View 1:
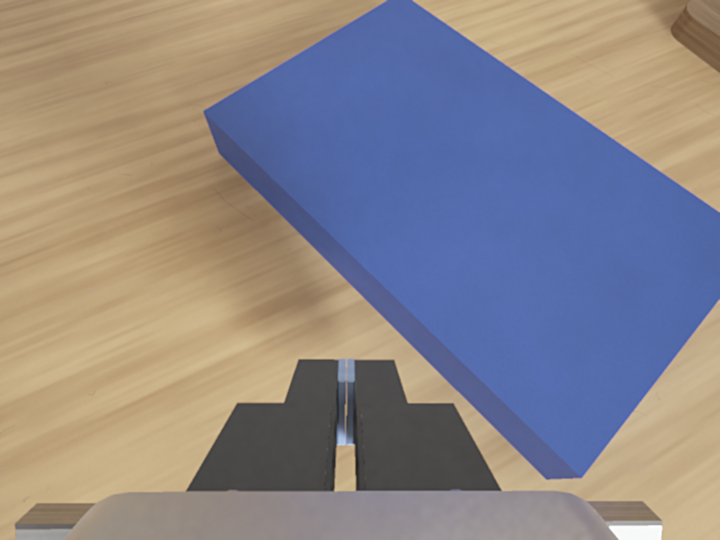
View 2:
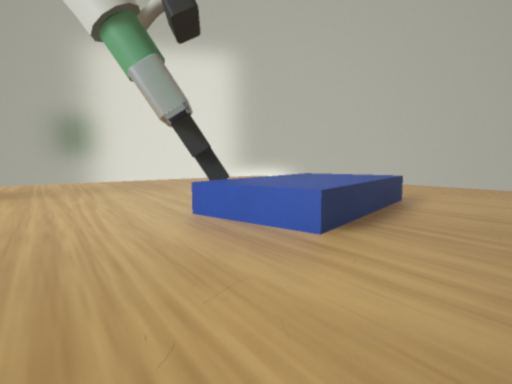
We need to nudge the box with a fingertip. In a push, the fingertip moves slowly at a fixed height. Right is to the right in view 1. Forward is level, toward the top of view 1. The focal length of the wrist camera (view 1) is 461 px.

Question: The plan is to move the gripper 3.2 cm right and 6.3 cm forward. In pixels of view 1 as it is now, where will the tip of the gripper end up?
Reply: (430, 222)

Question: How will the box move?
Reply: It slides along with almost no turn.

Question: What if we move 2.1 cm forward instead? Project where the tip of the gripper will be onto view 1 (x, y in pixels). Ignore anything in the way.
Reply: (347, 325)

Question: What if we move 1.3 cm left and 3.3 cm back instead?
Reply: (298, 499)

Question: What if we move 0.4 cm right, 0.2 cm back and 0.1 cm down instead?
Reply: (357, 395)
